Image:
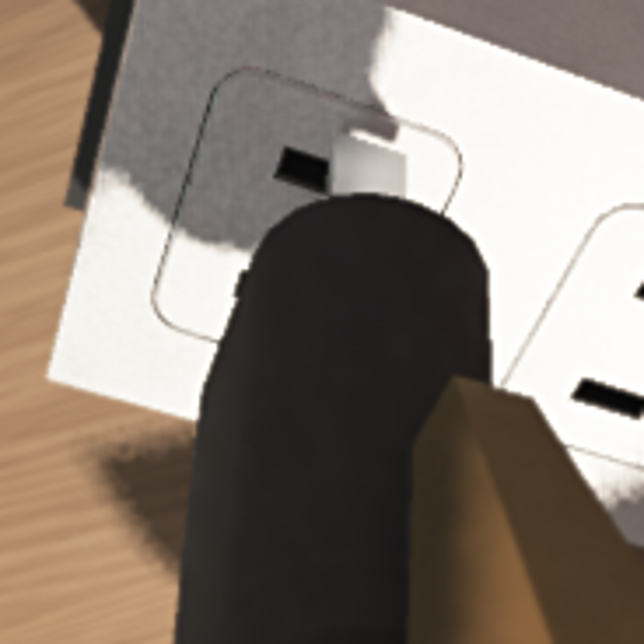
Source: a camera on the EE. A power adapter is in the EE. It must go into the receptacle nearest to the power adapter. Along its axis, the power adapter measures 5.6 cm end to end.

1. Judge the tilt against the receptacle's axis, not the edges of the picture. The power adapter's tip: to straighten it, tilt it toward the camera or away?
Away, by 6°.

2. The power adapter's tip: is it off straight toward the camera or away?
Toward, by 6°.

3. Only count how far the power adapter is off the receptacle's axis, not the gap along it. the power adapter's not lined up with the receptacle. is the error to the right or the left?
to the right

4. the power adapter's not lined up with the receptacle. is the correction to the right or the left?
to the left

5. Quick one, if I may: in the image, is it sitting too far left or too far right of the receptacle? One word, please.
right

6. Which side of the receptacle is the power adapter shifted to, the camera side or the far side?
The camera side, 3.9 mm.

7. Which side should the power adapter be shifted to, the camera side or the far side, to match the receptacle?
The far side, 3.9 mm.
